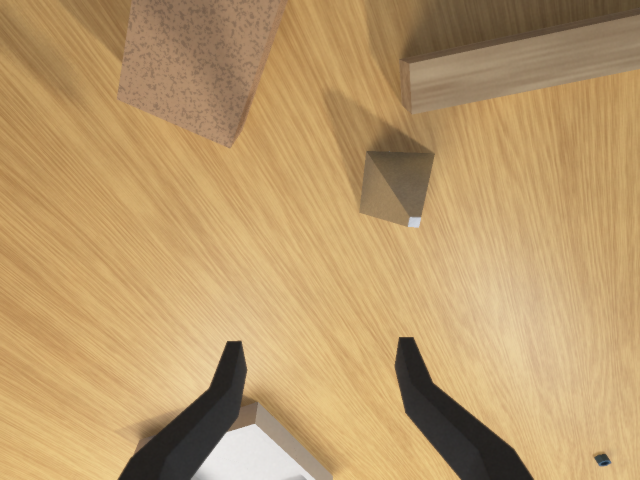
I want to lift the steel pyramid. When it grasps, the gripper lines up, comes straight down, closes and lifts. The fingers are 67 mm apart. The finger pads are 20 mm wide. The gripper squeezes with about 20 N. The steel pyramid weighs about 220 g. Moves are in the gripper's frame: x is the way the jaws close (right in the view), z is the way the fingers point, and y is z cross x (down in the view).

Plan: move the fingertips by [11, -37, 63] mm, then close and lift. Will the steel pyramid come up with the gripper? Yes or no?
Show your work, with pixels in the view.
Open fingertips: [276, 213] and [400, 211]
Their height above the table: 28 mm
Way in: a finger hits the steel pyramid at [408, 226].
Answer: No
